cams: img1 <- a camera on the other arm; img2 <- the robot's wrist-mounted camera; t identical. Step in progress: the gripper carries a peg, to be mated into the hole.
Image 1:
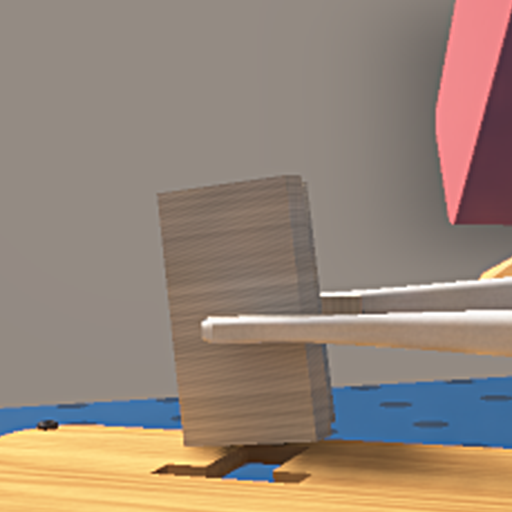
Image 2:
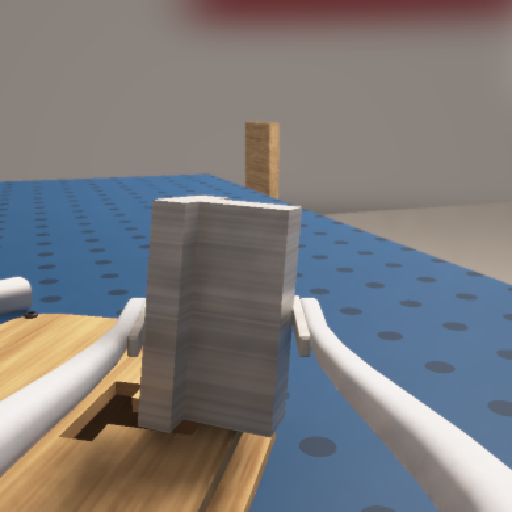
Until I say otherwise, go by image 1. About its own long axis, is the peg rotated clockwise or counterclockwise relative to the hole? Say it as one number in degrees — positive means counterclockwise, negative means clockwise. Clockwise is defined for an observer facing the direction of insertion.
-4

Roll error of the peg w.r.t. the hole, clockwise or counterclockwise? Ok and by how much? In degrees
4 degrees clockwise

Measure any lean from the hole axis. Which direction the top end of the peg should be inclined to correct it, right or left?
It should be inclined to the right.

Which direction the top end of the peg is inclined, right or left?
It is inclined to the left.

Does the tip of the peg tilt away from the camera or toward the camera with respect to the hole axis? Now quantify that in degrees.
5 degrees toward

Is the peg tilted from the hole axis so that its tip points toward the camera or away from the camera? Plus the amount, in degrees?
5 degrees toward

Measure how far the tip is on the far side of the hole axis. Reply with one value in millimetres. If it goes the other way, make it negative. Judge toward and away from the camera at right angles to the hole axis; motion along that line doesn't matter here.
16.6

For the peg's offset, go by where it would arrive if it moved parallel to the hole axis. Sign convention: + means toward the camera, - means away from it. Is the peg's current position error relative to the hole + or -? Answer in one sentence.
The error is -.

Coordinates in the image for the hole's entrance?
[251, 461]

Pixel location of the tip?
[279, 433]

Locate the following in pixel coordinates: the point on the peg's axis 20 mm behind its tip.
[266, 325]

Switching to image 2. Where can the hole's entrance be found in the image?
[144, 413]

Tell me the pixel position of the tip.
[219, 414]

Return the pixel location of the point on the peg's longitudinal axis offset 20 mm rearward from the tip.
[226, 324]

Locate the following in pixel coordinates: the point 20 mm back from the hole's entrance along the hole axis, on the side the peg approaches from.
[142, 327]

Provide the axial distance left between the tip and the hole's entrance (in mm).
1.4

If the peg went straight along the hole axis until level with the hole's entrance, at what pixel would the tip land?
[220, 420]

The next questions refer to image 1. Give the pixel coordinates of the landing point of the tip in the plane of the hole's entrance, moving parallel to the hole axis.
[279, 440]

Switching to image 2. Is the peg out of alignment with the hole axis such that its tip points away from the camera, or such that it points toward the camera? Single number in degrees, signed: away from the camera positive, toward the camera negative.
-4

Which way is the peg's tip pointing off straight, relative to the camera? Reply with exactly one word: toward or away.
toward

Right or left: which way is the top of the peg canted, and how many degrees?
Right, 5 degrees

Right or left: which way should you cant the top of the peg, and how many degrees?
Left, 5 degrees
